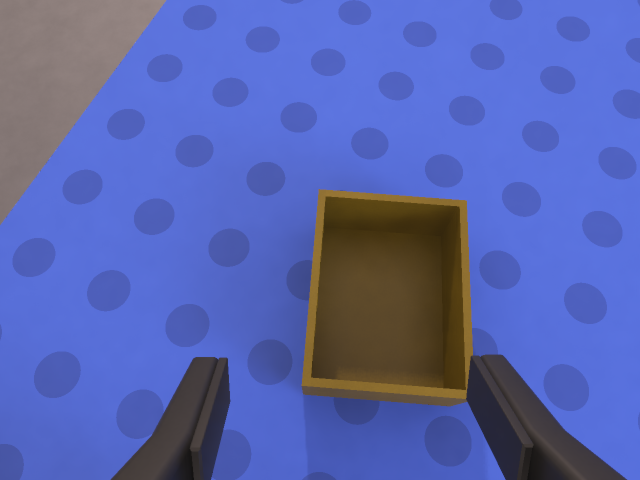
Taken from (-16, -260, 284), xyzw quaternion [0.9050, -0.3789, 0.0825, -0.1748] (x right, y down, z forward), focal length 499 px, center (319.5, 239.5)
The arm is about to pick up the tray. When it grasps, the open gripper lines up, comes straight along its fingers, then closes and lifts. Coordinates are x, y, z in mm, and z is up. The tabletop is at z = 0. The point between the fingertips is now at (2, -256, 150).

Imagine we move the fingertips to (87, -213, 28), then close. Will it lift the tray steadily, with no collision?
No.

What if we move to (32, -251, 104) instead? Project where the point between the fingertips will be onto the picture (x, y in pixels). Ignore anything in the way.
(386, 323)

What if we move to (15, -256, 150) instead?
(381, 343)

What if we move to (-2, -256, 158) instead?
(339, 387)

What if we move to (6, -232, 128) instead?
(297, 324)
